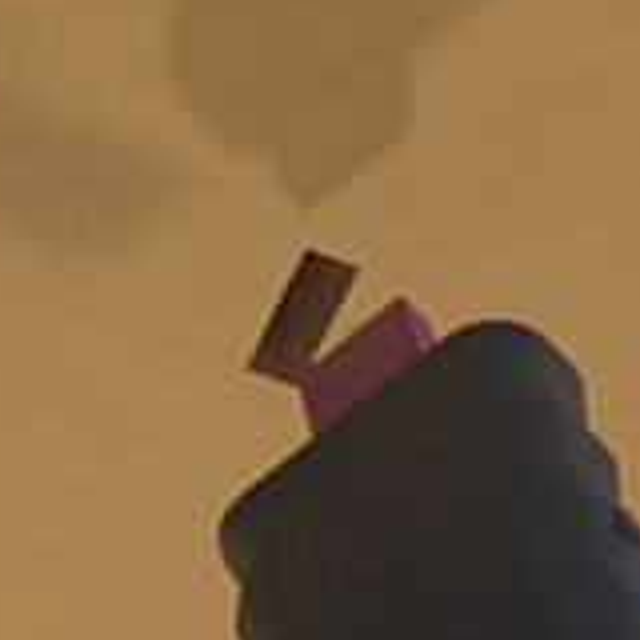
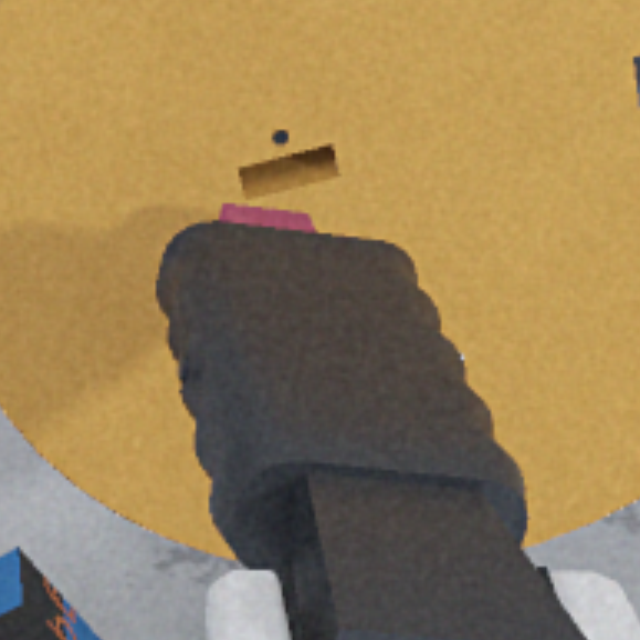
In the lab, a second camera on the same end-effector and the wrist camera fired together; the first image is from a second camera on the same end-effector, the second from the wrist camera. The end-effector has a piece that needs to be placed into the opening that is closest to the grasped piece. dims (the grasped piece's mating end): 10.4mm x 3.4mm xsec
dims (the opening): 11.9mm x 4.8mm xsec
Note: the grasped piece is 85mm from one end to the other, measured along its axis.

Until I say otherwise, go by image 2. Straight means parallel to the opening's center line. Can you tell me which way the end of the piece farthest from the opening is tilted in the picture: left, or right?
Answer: Right
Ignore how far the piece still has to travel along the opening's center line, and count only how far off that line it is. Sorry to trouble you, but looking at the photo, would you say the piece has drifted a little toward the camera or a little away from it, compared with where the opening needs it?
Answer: toward
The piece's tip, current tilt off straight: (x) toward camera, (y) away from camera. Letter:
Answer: y
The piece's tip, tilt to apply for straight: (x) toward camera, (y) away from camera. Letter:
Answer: x
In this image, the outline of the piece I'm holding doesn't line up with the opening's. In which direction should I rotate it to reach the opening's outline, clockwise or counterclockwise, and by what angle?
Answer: Counterclockwise, 25°.
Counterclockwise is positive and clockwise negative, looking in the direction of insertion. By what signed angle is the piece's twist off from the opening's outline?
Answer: -25°
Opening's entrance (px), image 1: (302,319)
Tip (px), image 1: (362,347)
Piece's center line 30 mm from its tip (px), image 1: (434,589)
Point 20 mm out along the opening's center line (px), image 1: (324,448)
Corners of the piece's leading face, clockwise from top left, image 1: (298,374), (399,295), (425,320), (325,398)
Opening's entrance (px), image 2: (288,172)
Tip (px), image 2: (261,220)
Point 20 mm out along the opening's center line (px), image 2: (317,261)
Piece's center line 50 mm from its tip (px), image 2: (351,455)
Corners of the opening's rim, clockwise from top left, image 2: (237,168), (332,143), (339,176), (245,200)
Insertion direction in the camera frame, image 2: [-0.04, -0.53, 0.85]
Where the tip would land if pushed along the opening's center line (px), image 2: (247,170)
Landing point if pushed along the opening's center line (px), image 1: (347,277)
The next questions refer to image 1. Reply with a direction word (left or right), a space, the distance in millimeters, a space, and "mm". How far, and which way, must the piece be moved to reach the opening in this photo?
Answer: left 4 mm
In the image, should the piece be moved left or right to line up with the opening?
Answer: Left
